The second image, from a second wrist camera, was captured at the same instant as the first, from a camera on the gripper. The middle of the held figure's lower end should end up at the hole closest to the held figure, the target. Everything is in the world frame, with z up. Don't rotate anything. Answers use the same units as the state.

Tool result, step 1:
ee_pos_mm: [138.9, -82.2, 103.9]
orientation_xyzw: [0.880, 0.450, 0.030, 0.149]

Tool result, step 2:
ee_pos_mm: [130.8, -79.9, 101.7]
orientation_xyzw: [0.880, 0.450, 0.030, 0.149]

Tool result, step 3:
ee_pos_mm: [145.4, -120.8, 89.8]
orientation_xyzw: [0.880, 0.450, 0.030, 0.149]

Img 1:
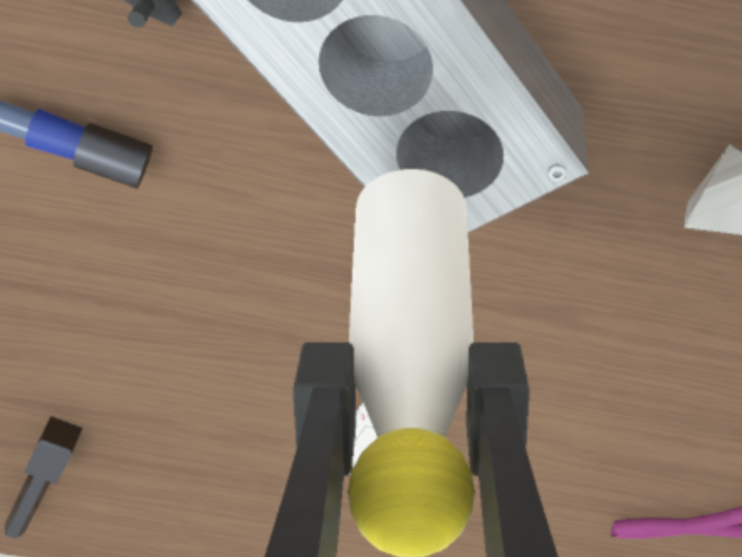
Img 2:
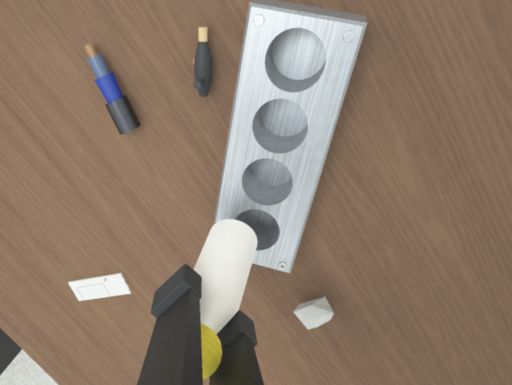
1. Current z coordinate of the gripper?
89.8 mm
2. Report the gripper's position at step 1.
[138.9, -82.2, 103.9]
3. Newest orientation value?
[0.880, 0.450, 0.030, 0.149]
